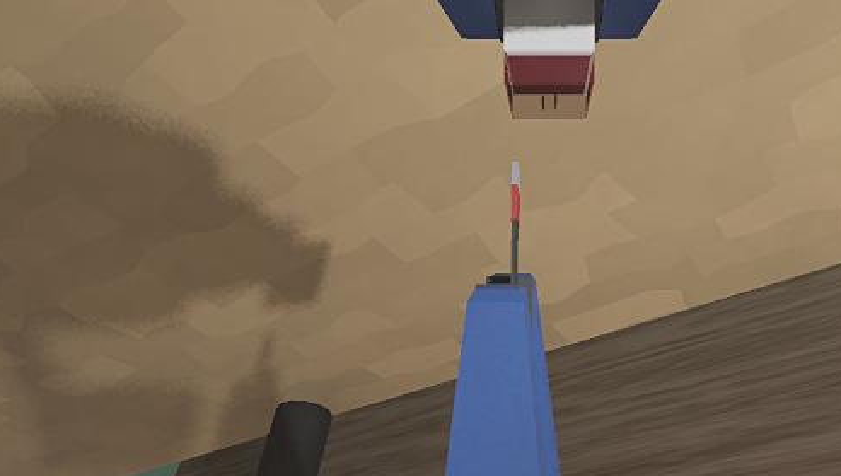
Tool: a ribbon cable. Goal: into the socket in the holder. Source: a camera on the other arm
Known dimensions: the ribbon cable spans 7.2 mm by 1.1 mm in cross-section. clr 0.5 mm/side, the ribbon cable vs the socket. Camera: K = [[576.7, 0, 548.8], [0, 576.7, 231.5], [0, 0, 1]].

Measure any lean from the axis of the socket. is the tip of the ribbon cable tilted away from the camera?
yes
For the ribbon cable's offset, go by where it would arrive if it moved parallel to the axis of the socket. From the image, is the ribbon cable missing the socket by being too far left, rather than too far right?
Yes
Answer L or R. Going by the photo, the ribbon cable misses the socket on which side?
L
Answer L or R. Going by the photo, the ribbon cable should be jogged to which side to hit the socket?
R
